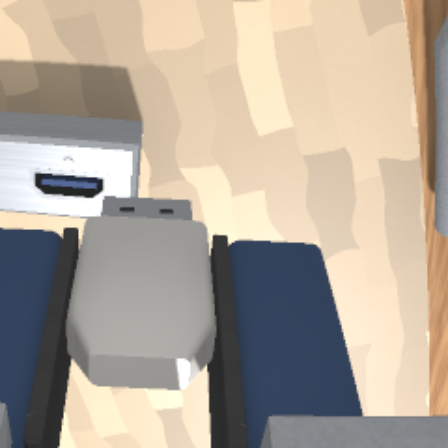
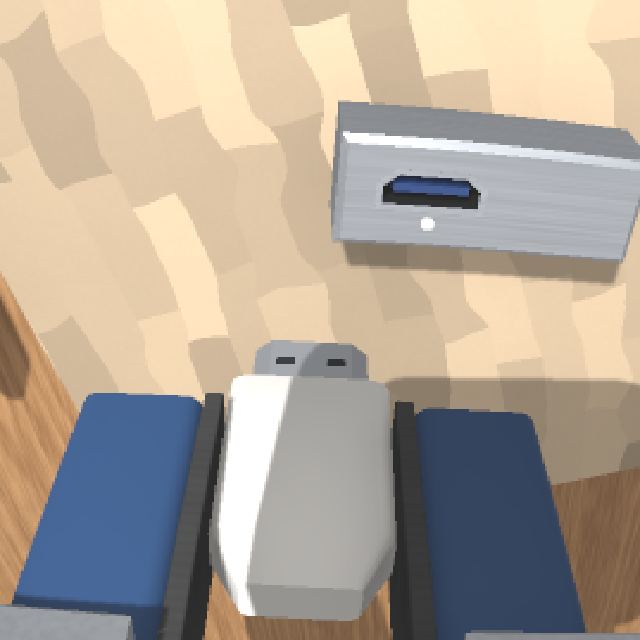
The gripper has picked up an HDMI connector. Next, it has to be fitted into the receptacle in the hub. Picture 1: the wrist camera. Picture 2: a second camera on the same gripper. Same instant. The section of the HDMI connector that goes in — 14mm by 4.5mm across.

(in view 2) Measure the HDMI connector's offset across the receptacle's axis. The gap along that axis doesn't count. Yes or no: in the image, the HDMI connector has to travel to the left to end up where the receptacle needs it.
No

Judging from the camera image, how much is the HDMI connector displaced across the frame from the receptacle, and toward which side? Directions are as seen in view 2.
18.9 mm toward the left

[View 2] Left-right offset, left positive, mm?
18.9 mm

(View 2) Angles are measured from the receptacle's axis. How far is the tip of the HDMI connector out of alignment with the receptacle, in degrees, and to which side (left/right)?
2 degrees, right

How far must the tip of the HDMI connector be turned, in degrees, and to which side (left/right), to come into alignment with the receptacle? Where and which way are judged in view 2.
2 degrees, left

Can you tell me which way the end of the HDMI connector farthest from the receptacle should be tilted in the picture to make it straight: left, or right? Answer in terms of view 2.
Right

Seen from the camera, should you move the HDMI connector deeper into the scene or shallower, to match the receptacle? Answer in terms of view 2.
Shallower

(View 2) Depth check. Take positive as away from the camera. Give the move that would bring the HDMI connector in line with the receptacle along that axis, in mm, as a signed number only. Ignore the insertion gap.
-6.9
